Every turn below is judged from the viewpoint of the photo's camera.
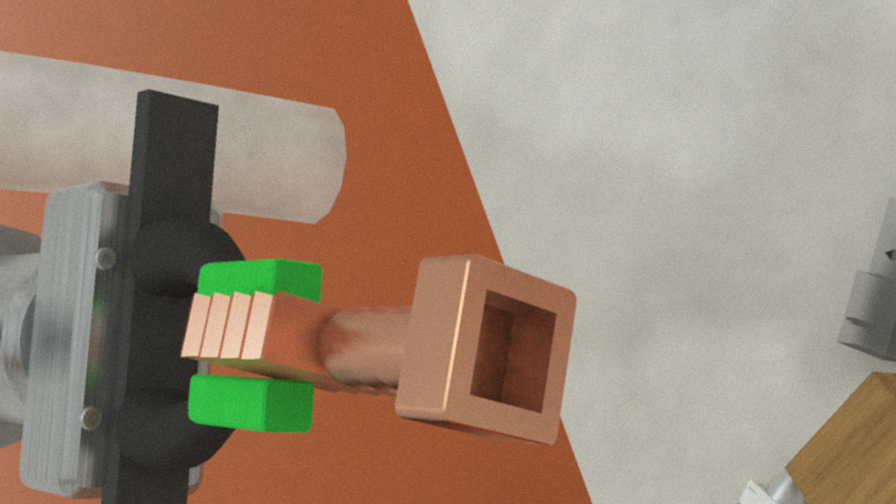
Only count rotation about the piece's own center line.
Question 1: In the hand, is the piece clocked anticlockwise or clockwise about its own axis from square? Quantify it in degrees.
clockwise, 9°
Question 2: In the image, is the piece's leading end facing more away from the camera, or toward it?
toward
